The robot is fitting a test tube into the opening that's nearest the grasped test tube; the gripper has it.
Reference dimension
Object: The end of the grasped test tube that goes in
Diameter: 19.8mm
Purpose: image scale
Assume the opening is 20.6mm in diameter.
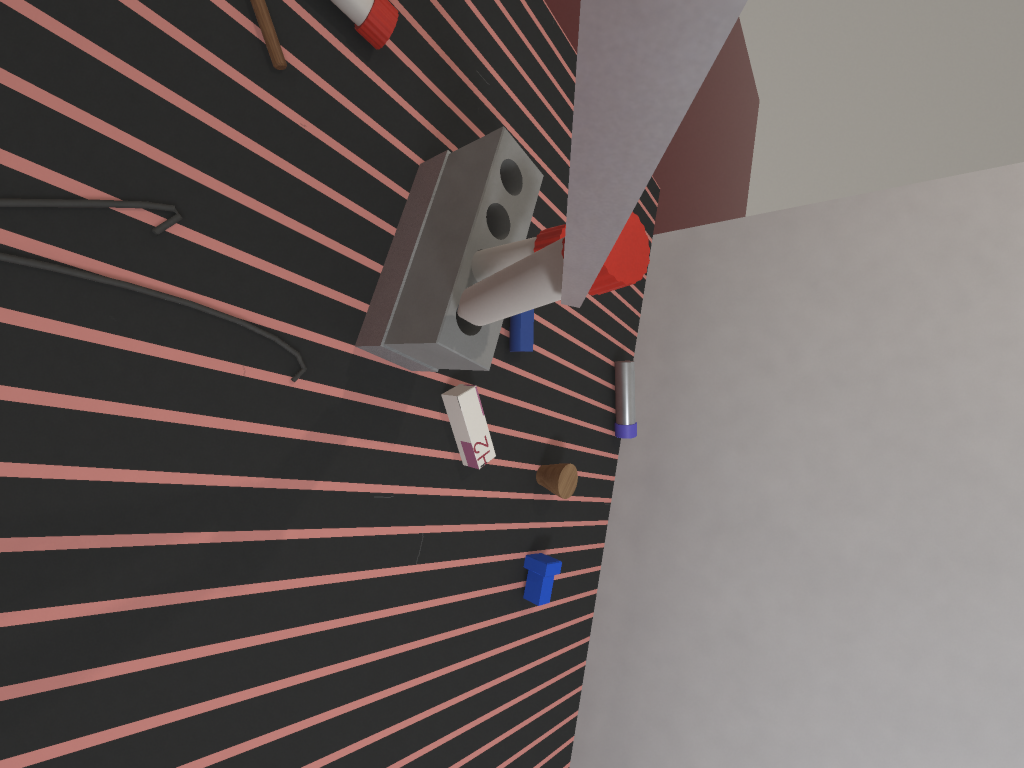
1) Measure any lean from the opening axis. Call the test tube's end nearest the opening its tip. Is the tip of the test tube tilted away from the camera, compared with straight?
Yes
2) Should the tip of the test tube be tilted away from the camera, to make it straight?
No
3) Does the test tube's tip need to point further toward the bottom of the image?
No
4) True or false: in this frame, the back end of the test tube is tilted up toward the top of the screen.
True
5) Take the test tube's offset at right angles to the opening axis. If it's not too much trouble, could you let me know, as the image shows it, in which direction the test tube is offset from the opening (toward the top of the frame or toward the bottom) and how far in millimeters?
Toward the top of the frame, 2.7 mm
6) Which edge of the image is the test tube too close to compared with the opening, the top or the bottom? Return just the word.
top
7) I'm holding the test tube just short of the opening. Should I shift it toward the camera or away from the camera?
I should shift it away from the camera.
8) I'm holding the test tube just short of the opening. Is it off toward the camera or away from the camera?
It's off toward the camera.
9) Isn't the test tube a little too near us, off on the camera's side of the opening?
Yes
